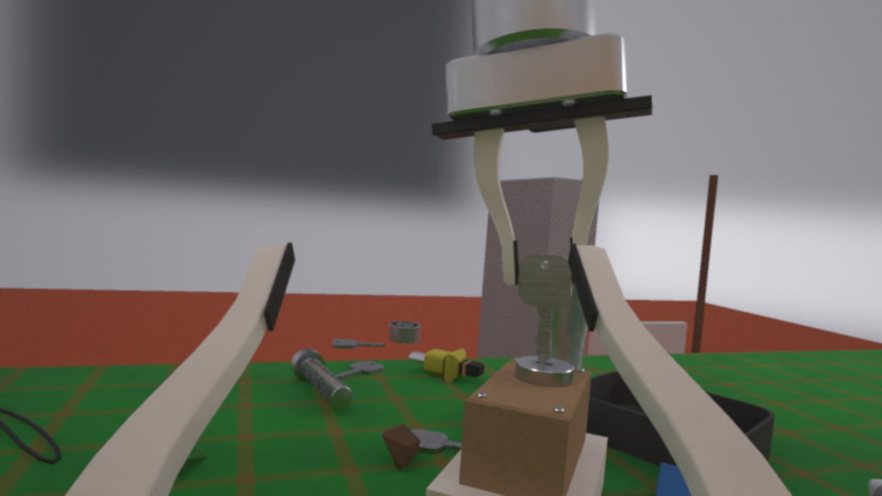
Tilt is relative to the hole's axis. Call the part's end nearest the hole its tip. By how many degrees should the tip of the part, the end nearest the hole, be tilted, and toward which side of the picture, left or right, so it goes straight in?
2.5° to the left
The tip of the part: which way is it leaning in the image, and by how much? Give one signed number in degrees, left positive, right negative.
-2.5°
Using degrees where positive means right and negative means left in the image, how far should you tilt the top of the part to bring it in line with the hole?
2.5°
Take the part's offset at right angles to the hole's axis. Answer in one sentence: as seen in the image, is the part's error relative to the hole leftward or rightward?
Its error is leftward.
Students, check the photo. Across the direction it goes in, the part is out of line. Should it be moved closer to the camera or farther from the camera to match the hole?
Farther
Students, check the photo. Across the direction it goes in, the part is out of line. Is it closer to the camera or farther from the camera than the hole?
Closer
